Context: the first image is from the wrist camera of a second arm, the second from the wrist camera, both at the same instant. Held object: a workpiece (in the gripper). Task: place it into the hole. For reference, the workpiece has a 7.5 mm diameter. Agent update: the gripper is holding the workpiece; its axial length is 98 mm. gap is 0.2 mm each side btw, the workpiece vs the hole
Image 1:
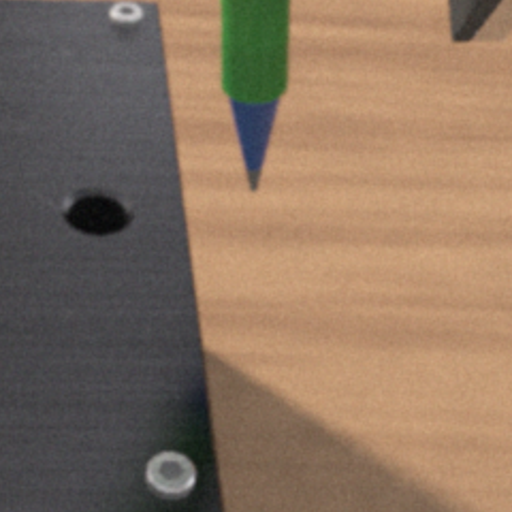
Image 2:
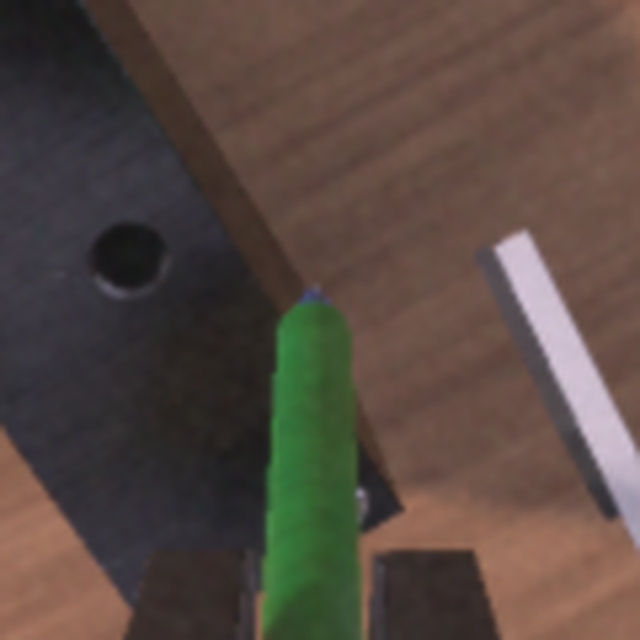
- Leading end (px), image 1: [253, 190]
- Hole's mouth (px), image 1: [97, 210]
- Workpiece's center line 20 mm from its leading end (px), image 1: [254, 46]
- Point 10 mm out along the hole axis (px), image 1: [102, 152]
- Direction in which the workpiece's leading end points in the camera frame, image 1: [0.05, 0.82, 0.58]
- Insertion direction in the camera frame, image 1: [-0.07, 0.77, 0.63]
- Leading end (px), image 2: [314, 287]
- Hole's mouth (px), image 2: [128, 260]
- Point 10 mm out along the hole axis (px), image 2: [133, 289]
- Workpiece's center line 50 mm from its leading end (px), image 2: [313, 479]
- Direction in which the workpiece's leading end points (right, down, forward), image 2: [0.07, -0.24, 0.97]
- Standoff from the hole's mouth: 13 mm
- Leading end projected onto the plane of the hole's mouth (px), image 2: [299, 251]
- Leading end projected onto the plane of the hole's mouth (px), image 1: [239, 266]
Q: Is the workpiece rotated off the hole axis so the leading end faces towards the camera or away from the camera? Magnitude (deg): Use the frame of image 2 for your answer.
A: Away, 2 degrees
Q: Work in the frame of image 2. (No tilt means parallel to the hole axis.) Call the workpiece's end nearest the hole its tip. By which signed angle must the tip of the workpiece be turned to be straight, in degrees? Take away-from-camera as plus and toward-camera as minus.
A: -2°
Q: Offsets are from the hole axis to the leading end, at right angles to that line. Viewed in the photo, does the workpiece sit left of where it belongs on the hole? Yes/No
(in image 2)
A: No
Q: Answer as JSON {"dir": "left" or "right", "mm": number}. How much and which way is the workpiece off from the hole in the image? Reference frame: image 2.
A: {"dir": "right", "mm": 19}
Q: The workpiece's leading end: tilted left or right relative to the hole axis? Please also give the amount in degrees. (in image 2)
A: Right, 8 degrees
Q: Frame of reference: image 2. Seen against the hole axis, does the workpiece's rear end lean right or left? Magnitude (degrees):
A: Left, 8 degrees
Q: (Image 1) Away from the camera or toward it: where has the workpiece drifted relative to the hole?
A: Toward it
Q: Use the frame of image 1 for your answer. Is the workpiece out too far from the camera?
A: No
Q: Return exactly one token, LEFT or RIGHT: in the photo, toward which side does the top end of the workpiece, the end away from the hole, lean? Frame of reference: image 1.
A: LEFT
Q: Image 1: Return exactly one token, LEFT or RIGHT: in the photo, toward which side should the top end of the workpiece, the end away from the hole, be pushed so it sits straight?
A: RIGHT
